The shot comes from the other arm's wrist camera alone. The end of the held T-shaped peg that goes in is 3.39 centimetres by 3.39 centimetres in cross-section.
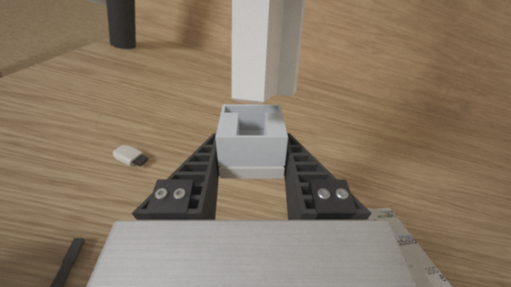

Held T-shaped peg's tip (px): (258, 96)
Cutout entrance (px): (251, 119)
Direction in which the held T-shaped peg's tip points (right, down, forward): [-0.04, 0.93, 0.37]
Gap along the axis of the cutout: 16 mm
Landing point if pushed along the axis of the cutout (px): (258, 122)

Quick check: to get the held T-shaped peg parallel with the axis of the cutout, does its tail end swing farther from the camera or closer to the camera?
Closer

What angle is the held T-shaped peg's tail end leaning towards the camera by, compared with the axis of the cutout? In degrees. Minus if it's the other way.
-14

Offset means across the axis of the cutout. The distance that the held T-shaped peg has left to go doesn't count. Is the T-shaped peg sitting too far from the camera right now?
No

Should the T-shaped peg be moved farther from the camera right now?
Yes

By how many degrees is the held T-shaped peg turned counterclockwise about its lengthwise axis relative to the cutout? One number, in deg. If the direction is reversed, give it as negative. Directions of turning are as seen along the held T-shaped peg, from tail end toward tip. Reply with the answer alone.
-20

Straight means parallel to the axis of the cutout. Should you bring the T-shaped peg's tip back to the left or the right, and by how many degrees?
The right, 2°
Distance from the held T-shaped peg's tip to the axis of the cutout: 5 mm
